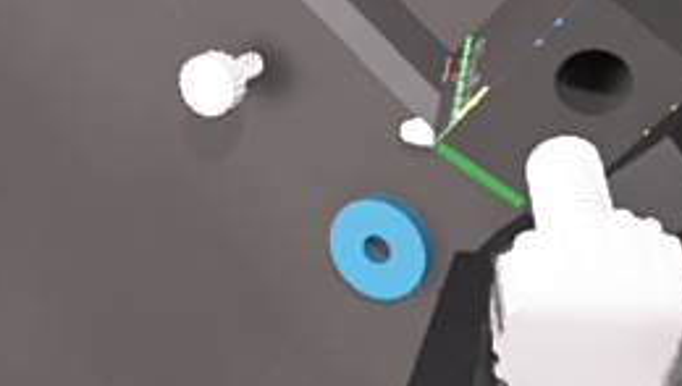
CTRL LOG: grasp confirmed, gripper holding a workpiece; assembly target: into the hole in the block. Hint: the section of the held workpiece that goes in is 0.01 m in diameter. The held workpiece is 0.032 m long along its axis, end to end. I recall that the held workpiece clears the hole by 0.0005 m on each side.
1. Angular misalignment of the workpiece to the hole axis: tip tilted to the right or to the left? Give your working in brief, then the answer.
Tip at (563, 165)
30 mm back along its center line: (598, 331)
If it were straight, that would be at (557, 329)
The difference has a component of 40.3 px to the right
At about 8.97 px/mm, that's 40.3 / 8.97 = 4.5 mm
Its rear end leans asin(4.5 / 30) = 9° that way, so its tip points to the left
Final answer: left
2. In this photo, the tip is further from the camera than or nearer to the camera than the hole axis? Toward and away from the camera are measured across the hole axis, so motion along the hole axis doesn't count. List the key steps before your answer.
Tip at (563, 165), hole at (593, 82)
Gap along the axis ≈ 12.5 mm
Pushed straight in, it lands at (565, 111)
Its miss has a component of 29.6 px further from the camera
Scale that way ≈ 5.93 px/mm
Offset = 29.6 / 5.93 = 5.0 mm
Final answer: further
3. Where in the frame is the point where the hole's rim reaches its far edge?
(592, 115)
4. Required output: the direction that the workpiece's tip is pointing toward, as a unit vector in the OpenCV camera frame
[-0.15, -0.51, 0.85]
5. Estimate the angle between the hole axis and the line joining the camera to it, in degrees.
33 degrees
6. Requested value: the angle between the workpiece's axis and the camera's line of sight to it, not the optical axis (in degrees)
39 degrees
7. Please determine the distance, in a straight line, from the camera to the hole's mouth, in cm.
17.0 cm
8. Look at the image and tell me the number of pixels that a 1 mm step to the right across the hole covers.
7.2
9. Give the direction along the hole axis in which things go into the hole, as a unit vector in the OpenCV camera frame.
[0.00, -0.50, 0.87]
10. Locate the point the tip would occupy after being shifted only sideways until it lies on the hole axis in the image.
(593, 135)
